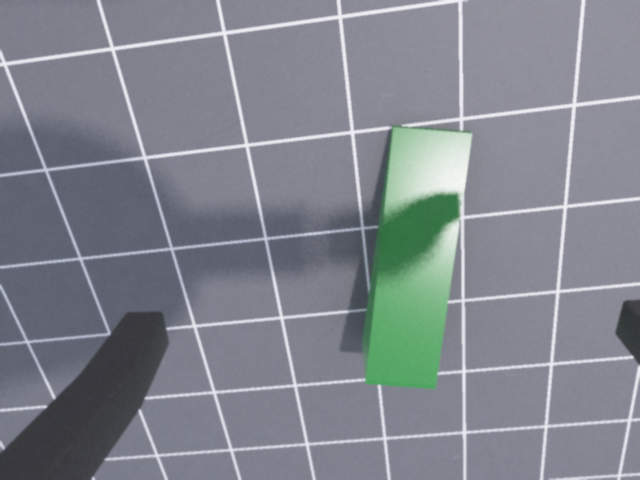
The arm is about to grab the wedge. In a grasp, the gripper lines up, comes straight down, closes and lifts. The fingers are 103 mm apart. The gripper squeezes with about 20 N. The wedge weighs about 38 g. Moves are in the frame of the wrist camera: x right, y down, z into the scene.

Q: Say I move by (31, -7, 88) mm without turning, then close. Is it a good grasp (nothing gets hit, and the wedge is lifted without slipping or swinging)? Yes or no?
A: Yes

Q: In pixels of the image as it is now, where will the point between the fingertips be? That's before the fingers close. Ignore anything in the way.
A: (437, 270)

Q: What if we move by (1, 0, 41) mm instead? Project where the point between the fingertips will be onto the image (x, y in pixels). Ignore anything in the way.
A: (375, 302)

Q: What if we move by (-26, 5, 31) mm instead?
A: (282, 324)
